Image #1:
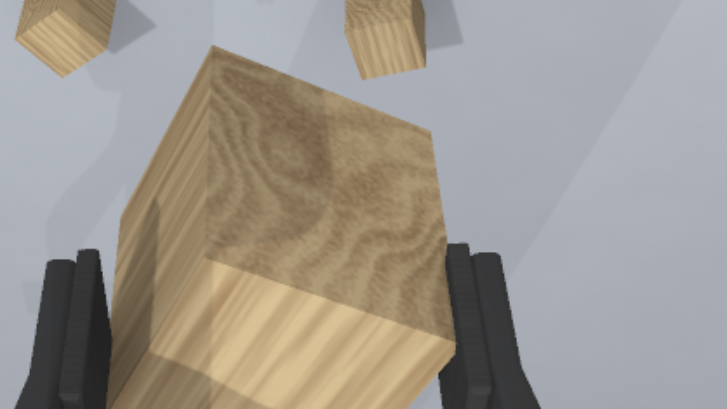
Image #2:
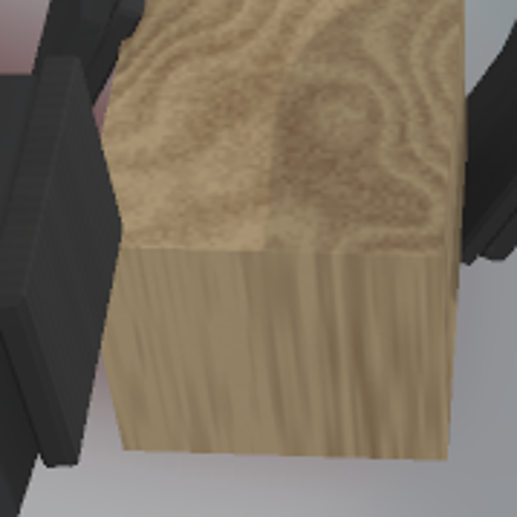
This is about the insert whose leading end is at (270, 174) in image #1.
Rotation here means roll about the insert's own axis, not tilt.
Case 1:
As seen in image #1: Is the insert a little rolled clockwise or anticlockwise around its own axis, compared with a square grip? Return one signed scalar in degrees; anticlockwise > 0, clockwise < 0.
-27
